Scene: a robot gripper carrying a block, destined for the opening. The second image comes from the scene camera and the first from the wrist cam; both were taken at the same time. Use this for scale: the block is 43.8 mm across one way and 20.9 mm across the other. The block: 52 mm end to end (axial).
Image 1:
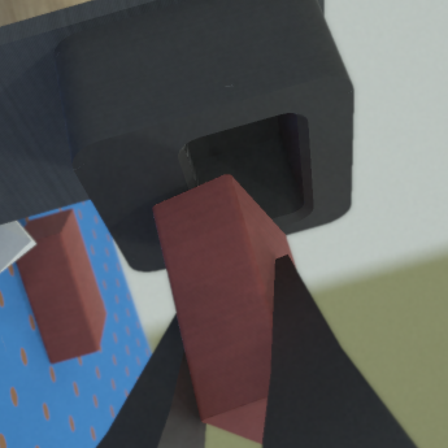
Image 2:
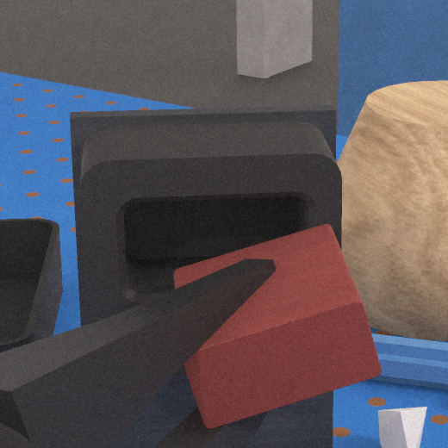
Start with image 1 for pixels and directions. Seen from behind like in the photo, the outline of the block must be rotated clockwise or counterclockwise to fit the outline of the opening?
clockwise
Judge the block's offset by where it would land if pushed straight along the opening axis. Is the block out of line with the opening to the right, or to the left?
left
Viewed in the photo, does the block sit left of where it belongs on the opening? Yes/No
Yes
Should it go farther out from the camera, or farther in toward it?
Farther in toward the camera, 11.1 mm.
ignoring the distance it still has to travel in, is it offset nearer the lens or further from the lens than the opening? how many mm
further from the lens, 11.1 mm
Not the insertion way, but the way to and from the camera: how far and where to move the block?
11.1 mm closer to the camera
